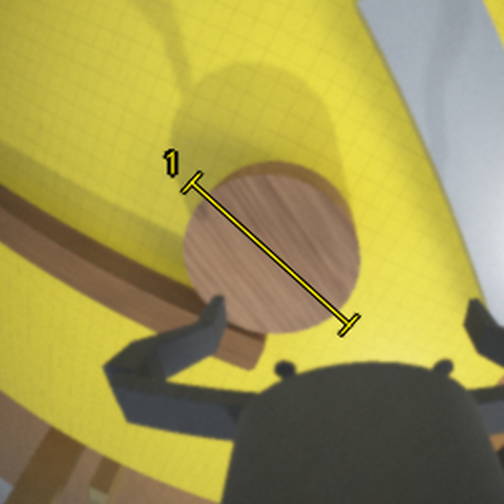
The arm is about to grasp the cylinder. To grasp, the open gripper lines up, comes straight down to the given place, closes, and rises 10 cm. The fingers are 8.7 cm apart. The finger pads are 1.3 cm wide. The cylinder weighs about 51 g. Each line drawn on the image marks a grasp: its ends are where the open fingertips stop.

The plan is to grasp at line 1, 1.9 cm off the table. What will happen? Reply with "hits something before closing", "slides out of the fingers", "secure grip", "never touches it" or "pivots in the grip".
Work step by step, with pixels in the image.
Open fingertips: [191, 182] and [349, 324]
Way in: clear.
The fingers overlap it by 0.3 cm from their tips.
Width at the pads: 6.9 cm
Once gripped, the pads press on it head-on.
Weight: about 51 g
Center of mass: [273, 250], 0.1 cm horizontally from the middle of where it's gripped
The pads can hold that.
Answer: secure grip
